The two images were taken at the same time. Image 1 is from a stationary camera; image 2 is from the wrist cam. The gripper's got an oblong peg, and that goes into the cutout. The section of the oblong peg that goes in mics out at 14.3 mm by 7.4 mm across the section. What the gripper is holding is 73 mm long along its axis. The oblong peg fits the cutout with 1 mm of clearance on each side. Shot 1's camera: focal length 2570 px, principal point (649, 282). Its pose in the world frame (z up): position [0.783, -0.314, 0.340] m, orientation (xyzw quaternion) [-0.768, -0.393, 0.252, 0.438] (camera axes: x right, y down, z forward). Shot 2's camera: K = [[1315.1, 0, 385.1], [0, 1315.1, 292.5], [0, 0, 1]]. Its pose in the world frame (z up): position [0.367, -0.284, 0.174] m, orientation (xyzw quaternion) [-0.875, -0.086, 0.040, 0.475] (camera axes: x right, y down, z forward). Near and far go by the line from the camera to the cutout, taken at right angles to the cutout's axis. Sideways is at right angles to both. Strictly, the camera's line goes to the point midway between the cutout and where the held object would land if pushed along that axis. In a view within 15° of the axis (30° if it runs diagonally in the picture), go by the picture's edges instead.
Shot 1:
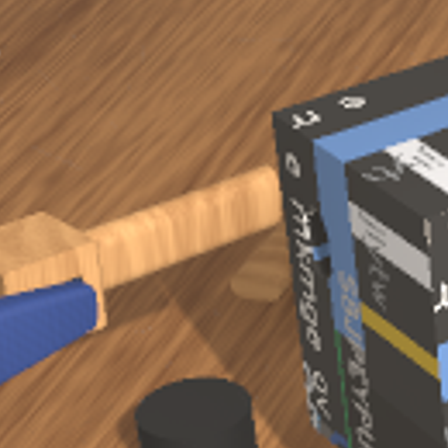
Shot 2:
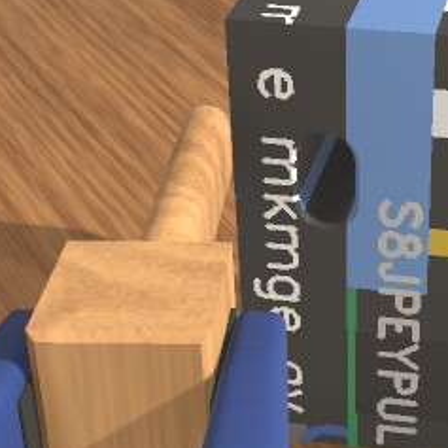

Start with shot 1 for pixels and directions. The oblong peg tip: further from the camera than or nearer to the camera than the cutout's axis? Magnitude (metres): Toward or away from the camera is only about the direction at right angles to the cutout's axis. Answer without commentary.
0.014 m further

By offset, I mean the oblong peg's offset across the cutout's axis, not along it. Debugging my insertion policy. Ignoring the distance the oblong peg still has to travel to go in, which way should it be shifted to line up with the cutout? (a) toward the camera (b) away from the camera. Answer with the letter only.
a

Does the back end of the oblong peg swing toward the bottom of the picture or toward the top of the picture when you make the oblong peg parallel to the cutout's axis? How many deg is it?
1.5° up

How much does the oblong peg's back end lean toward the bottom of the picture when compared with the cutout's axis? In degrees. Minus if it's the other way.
1.5

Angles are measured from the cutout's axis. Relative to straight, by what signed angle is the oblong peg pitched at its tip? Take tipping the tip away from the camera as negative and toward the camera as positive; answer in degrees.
-9.4°

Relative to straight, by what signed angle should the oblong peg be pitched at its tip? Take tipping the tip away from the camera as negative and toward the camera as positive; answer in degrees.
+9.4°

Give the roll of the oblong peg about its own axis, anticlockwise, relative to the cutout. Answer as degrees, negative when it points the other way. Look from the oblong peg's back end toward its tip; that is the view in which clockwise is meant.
0.6

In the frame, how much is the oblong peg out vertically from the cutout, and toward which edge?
14 mm, toward the top edge

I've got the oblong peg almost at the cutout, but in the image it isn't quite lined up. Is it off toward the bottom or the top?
top

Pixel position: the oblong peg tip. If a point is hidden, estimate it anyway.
(270, 195)

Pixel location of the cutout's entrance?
(317, 243)

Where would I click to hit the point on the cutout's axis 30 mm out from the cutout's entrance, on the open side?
(195, 287)

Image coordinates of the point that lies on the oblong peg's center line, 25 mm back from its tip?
(178, 229)

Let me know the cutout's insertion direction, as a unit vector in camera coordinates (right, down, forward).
[0.81, -0.32, 0.49]

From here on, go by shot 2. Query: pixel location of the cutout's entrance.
(325, 181)

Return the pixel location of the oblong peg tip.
(208, 147)

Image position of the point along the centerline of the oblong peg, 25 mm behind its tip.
(186, 217)

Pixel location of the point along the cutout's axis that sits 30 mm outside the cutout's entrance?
(282, 280)

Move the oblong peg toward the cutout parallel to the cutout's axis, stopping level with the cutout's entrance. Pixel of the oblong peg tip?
(209, 144)

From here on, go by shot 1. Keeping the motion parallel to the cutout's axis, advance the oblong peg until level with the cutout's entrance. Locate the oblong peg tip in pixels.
(274, 193)

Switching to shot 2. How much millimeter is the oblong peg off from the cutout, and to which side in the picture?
19 mm to the left

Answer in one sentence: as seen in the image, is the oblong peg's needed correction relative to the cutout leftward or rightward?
Its needed correction is rightward.

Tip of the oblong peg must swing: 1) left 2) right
2
